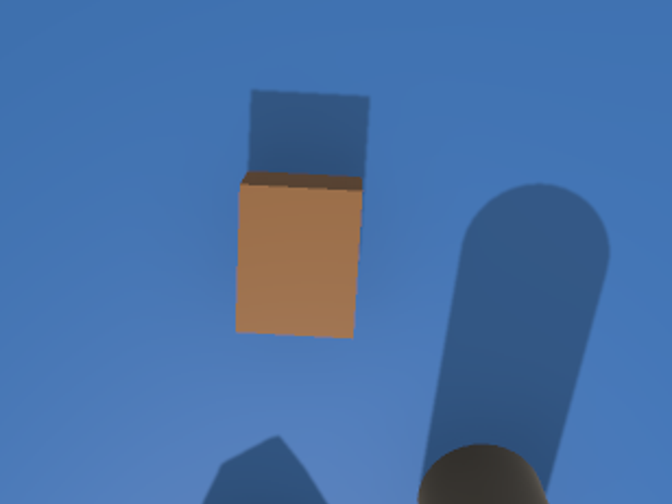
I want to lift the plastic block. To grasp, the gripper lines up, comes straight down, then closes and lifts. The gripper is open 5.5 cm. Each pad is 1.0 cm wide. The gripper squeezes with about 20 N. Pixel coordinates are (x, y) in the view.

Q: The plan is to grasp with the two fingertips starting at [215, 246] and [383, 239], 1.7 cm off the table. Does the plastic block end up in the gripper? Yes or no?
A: Yes
